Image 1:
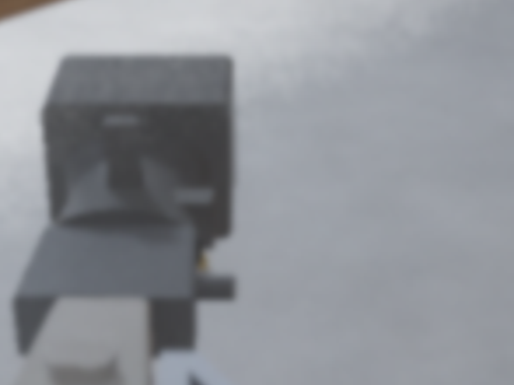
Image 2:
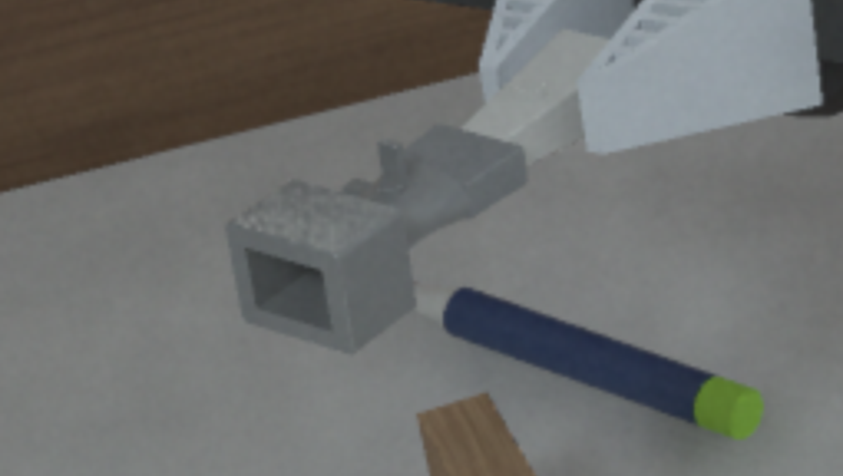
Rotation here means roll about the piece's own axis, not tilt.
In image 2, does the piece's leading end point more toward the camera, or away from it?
toward
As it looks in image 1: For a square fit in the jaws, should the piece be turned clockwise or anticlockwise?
clockwise
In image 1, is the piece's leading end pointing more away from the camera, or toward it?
away
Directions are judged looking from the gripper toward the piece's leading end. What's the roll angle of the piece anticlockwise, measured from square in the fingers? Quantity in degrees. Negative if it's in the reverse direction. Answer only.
2.8
